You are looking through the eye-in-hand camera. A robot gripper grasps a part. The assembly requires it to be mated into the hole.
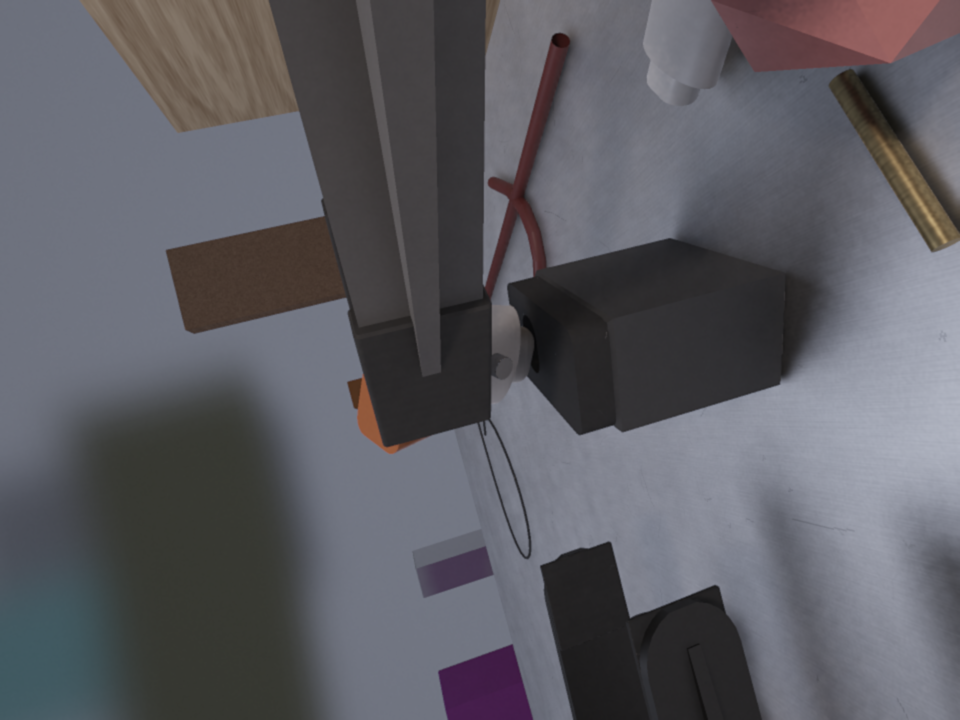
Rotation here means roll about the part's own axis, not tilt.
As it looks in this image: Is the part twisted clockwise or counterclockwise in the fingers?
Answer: counterclockwise

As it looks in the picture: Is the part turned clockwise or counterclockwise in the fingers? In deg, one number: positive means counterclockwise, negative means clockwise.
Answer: 31

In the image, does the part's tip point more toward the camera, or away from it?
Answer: away
